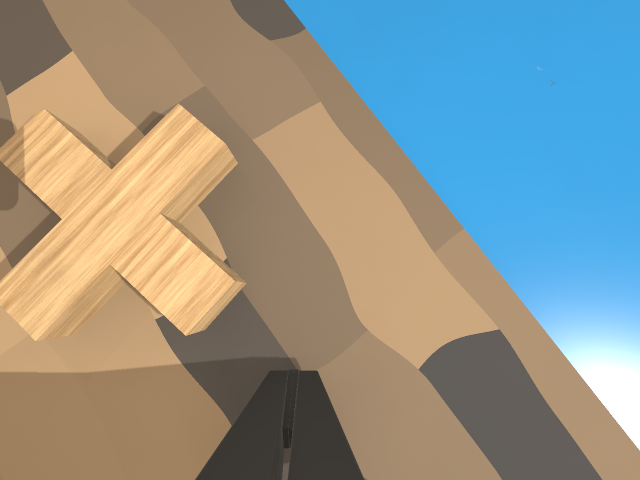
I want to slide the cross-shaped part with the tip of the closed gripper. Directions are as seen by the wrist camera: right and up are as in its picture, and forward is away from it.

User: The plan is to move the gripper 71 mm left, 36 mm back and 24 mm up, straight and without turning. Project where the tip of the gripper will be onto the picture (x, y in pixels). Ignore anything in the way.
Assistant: (33, 344)

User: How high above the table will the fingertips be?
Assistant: 45 mm

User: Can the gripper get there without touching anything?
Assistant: Yes

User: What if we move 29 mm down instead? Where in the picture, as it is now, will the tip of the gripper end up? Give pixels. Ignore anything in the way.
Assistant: (294, 455)
